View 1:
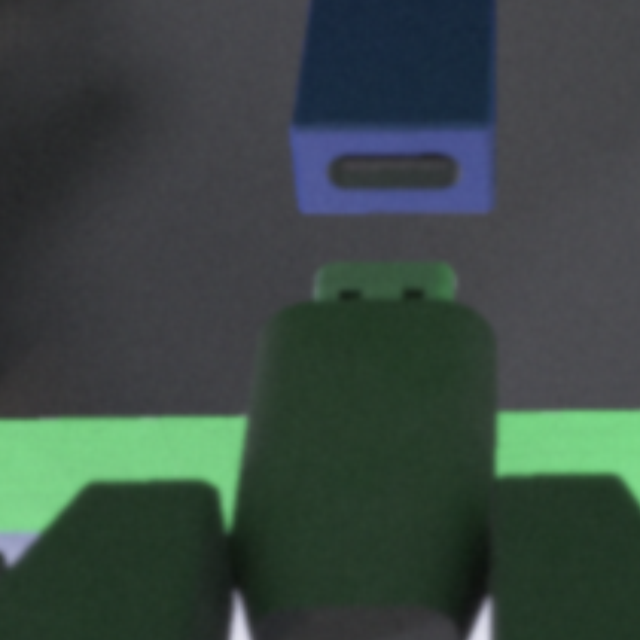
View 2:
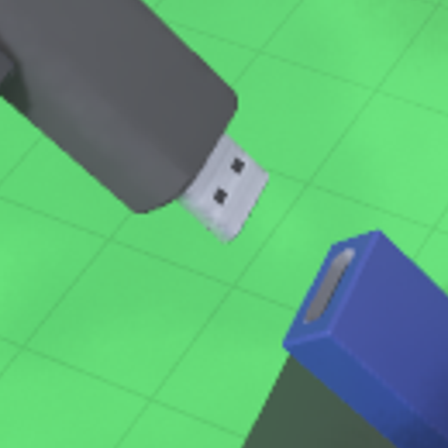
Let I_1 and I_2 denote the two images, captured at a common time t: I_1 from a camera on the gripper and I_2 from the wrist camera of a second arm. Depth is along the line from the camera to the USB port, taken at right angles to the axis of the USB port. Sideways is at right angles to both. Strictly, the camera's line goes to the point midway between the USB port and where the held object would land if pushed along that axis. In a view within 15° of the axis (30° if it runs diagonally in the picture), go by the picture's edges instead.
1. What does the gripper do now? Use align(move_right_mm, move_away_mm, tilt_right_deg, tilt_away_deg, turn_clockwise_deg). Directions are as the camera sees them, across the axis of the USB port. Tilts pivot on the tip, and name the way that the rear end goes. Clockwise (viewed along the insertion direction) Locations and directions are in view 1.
align(0.0, 0.0, 0, 0, 0)
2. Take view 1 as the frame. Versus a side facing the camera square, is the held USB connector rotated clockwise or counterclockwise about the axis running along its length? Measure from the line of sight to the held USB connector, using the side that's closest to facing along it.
Counterclockwise
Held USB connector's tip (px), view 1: (385, 276)
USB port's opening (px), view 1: (394, 172)
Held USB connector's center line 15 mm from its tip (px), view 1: (372, 449)
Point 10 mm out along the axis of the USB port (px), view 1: (386, 269)
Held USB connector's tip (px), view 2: (247, 209)
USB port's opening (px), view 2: (329, 285)
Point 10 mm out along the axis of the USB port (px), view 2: (252, 214)
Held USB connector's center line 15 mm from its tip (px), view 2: (119, 90)
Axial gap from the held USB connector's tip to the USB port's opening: 10.6 mm
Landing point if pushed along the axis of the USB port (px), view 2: (329, 285)
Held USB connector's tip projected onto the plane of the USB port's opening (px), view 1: (394, 172)
